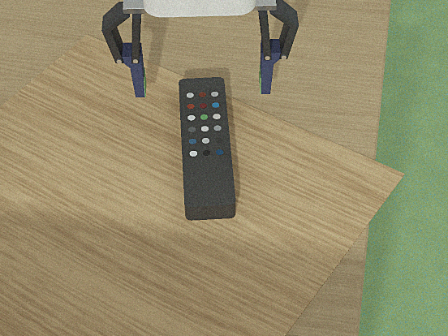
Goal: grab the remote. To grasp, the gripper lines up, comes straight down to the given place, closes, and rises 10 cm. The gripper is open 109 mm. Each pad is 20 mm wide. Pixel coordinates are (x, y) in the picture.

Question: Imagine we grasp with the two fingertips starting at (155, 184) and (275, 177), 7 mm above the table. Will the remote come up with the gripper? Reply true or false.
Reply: true
